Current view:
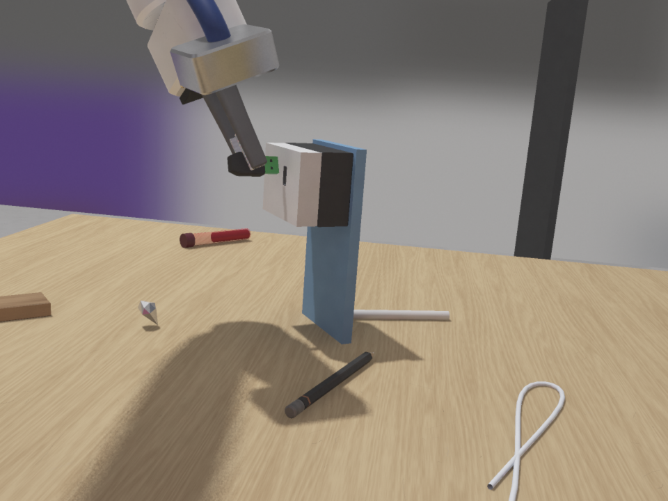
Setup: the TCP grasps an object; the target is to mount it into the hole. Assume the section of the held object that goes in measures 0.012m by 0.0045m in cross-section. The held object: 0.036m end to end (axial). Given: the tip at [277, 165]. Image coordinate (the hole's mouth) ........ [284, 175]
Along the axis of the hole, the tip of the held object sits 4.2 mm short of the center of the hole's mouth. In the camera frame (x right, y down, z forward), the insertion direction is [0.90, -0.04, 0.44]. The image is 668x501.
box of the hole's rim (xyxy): [282, 166, 286, 185]
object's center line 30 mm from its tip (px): [238, 164]
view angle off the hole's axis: 68 deg
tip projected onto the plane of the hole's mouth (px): [282, 165]
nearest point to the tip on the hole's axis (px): [279, 175]
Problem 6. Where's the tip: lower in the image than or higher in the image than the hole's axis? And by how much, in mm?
higher, 7.2 mm
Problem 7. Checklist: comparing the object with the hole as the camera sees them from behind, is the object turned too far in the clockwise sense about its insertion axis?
No
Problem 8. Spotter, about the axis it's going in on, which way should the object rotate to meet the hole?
Clockwise
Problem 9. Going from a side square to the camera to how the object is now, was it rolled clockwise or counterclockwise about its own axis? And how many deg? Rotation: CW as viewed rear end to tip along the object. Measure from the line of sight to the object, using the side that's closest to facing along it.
Can't tell exactly from this view: somewhere between 10 deg clockwise and 18 deg counterclockwise. I'd look again from closer, or from another side.
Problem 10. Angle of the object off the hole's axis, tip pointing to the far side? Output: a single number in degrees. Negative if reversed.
5
